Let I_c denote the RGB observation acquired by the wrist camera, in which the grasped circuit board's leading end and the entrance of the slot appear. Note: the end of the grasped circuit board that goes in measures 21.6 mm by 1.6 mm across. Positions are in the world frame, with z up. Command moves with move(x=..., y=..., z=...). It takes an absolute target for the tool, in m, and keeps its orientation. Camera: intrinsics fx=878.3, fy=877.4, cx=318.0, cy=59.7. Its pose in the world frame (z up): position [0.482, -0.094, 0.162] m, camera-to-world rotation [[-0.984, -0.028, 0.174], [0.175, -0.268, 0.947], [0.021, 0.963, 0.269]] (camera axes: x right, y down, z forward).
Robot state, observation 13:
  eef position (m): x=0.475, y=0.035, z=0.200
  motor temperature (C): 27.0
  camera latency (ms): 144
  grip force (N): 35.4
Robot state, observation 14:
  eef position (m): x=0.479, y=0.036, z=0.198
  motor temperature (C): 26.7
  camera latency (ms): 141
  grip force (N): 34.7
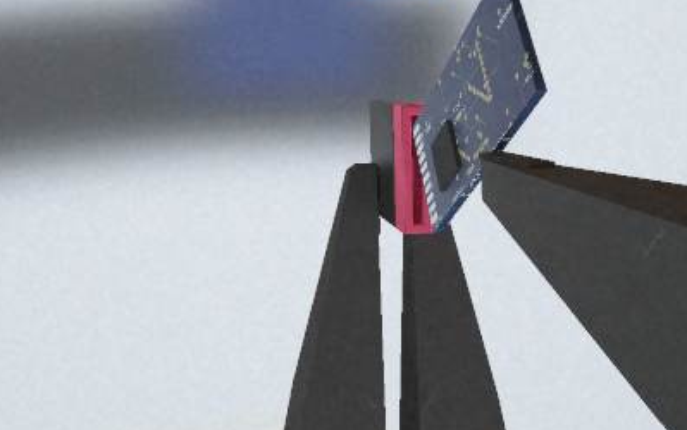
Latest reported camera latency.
141 ms
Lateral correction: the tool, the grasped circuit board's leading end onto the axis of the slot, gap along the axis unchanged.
move(x=0.477, y=0.037, z=0.198)
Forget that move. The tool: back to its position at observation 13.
move(x=0.475, y=0.035, z=0.200)
